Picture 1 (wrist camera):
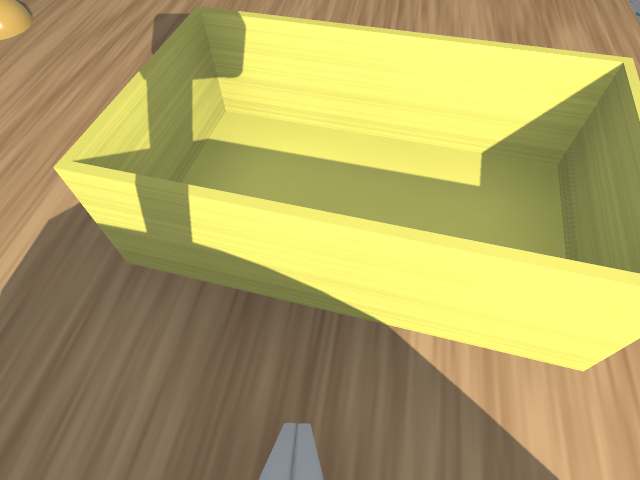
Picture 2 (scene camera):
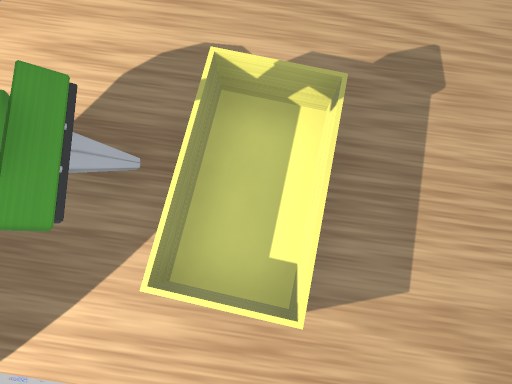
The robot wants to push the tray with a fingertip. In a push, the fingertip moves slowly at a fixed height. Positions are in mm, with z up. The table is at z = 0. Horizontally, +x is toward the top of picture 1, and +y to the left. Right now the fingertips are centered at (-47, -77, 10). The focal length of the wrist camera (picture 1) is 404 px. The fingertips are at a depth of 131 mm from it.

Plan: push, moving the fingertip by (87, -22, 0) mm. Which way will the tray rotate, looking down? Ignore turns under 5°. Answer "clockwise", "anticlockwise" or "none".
none
